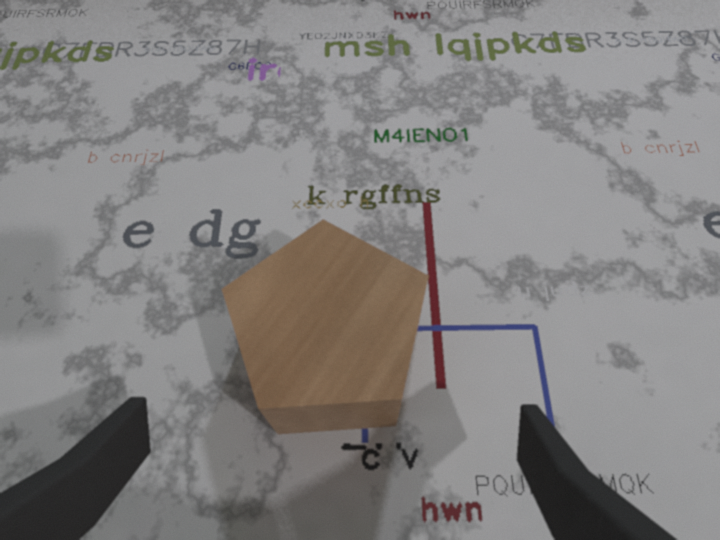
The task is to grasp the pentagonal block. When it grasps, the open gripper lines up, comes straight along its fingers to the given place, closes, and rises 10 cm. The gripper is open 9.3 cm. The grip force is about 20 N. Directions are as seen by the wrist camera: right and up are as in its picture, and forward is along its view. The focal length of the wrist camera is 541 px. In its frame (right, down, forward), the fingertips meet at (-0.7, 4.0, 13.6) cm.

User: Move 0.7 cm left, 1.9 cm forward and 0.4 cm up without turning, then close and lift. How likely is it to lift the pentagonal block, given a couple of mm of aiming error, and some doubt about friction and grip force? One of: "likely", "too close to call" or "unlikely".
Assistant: likely
